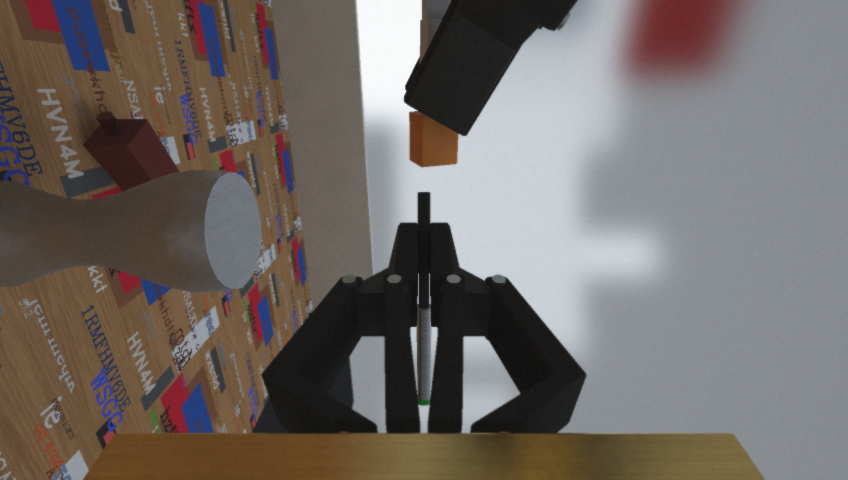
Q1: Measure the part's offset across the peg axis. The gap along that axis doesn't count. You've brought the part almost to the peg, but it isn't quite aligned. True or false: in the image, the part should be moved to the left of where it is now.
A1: True
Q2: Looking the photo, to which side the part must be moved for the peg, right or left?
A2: Left
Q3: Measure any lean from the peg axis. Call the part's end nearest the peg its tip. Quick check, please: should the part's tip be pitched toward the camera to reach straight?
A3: No
